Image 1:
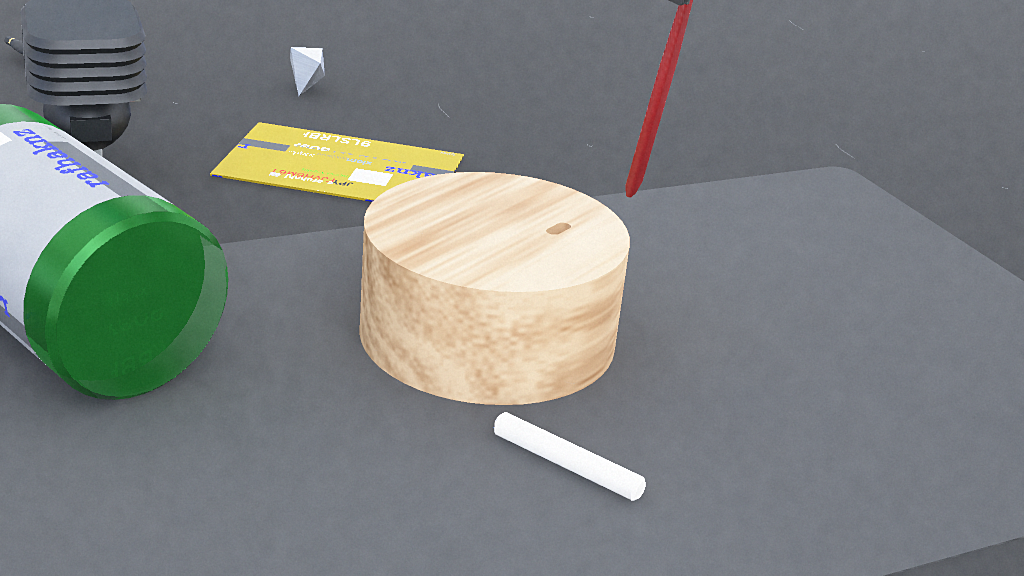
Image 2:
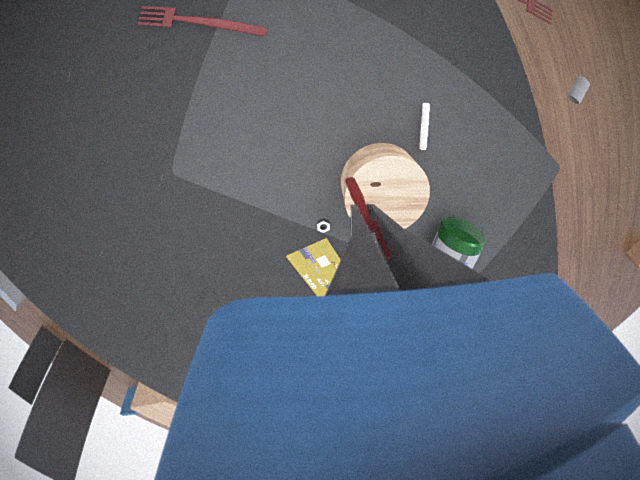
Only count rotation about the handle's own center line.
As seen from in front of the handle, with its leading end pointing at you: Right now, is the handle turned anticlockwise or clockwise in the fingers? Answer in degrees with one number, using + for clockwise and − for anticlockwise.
+9.0

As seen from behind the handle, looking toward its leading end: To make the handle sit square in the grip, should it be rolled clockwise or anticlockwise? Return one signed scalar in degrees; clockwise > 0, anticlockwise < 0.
+9.0

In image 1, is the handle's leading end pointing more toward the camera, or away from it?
Away
